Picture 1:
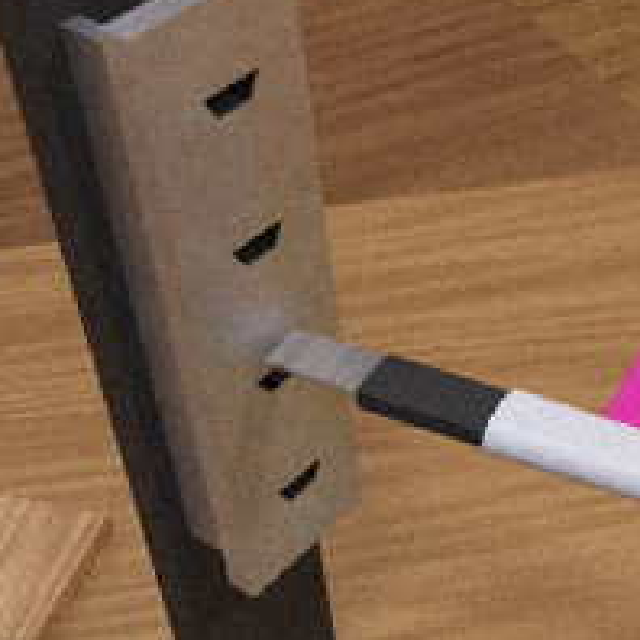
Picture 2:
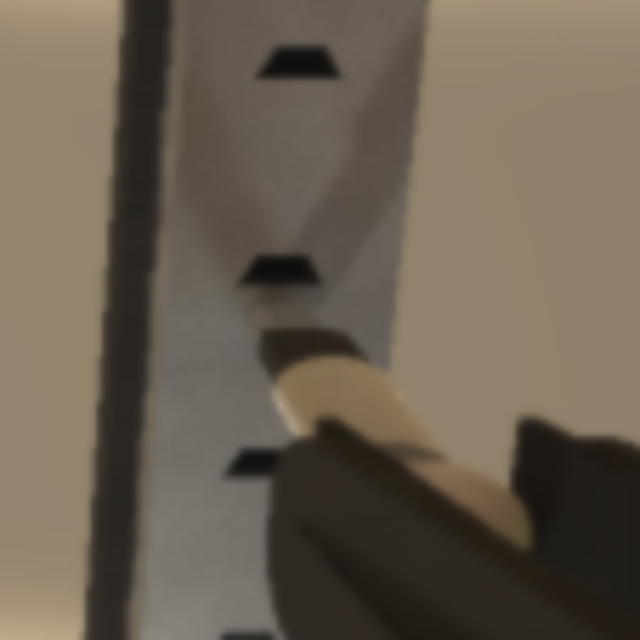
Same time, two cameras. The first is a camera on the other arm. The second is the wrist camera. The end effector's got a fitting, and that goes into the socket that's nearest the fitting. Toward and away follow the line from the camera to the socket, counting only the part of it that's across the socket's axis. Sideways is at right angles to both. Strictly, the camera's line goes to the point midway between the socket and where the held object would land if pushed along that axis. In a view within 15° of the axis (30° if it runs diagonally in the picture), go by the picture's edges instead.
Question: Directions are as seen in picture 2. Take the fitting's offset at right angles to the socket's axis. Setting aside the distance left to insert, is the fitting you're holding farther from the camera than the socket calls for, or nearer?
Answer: Farther
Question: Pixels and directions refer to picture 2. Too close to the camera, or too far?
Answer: Too far.
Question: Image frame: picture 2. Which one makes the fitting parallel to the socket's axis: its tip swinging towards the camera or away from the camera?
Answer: towards
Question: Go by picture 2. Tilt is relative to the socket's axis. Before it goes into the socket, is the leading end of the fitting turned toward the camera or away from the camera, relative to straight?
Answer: away
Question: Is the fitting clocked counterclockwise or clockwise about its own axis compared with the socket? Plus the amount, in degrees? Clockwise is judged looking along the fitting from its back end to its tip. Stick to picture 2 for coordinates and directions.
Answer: 0.0°
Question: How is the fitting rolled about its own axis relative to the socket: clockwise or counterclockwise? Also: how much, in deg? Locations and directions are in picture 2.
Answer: 0.0°
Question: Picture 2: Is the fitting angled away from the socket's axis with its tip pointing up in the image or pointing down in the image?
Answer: up
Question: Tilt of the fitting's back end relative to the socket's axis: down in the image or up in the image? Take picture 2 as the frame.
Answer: down
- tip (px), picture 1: [280, 350]
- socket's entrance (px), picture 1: [281, 373]
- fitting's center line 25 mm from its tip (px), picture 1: [424, 396]
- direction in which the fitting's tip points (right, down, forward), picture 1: [-0.86, -0.28, 0.43]
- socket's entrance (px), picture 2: [281, 269]
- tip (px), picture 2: [280, 312]
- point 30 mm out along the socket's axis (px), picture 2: [370, 315]
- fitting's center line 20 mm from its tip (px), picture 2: [306, 351]
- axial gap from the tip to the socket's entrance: 0.8 mm
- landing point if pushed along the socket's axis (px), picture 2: [278, 310]
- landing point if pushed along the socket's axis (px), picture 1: [276, 348]
